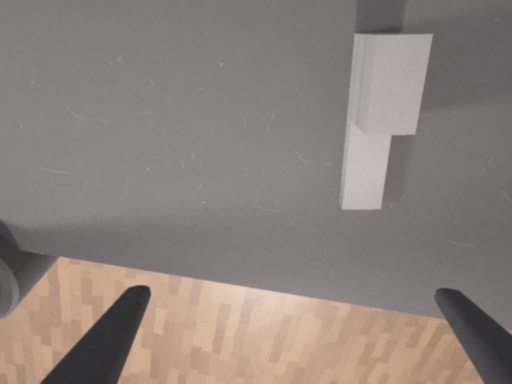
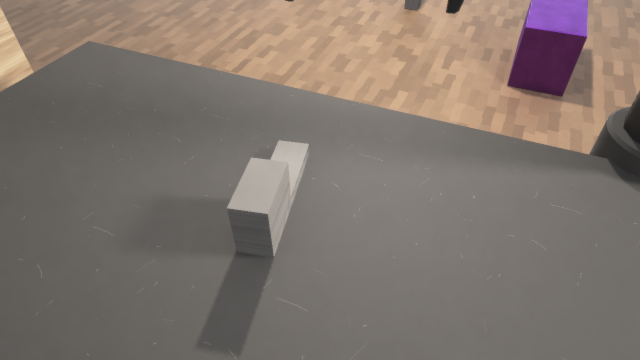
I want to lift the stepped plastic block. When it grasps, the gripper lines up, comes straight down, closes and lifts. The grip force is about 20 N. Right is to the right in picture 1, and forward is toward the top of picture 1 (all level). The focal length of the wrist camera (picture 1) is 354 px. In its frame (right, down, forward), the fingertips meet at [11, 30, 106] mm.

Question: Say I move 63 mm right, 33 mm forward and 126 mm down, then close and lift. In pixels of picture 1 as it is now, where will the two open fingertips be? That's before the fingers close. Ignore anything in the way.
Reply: [312, 100] and [459, 101]

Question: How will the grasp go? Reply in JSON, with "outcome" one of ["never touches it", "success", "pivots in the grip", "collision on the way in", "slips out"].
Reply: {"outcome": "success"}

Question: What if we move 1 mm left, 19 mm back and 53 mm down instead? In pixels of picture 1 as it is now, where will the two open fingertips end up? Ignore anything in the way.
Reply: [187, 245] and [372, 247]
